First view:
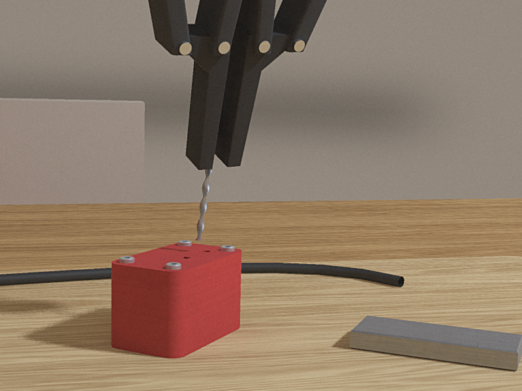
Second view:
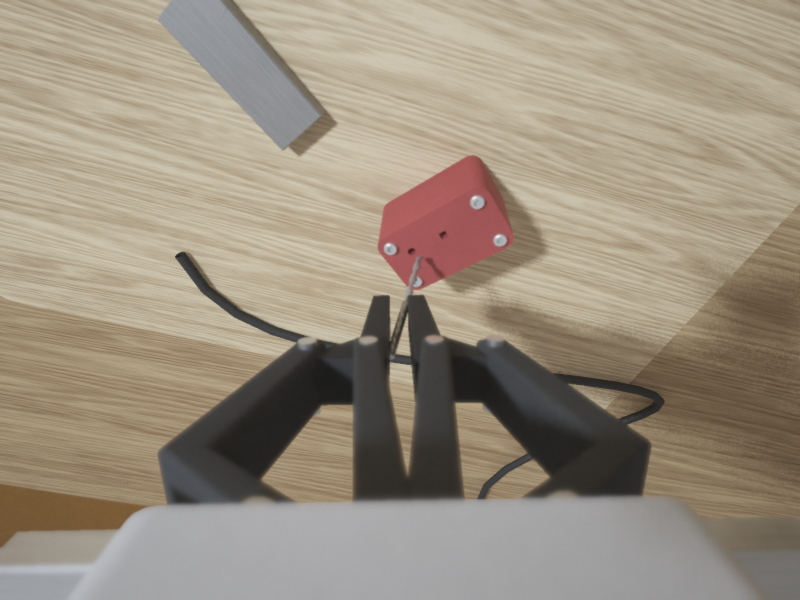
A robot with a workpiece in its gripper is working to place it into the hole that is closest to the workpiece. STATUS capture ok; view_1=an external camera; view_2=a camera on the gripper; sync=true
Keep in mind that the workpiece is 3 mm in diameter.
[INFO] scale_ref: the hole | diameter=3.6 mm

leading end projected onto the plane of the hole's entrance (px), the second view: (420, 251)
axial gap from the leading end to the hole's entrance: 5 mm
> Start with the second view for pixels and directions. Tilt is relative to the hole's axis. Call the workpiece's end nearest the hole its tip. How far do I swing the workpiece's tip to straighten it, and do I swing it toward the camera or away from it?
3°, away from the camera
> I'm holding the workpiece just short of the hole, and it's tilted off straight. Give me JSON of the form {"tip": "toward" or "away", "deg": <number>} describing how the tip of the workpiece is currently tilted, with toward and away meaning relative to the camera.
{"tip": "toward", "deg": 3}
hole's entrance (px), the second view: (411, 251)
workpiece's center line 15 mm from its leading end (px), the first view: (203, 202)
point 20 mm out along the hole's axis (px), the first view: (206, 201)
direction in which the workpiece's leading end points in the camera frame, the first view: [-0.14, 0.99, -0.01]
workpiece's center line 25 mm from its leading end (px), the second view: (407, 297)
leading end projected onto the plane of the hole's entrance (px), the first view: (198, 252)
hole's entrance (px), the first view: (205, 251)
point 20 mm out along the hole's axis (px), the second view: (410, 280)
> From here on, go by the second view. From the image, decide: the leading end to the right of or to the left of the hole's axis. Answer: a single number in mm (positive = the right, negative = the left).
4
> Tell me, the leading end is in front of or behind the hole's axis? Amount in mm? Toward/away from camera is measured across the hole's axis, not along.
0 mm
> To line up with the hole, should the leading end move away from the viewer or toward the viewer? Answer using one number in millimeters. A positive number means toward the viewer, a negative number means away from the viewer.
0
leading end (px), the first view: (198, 240)
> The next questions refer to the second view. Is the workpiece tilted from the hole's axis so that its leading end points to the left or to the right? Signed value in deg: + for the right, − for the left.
10
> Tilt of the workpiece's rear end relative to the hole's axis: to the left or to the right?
left
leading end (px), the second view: (420, 257)
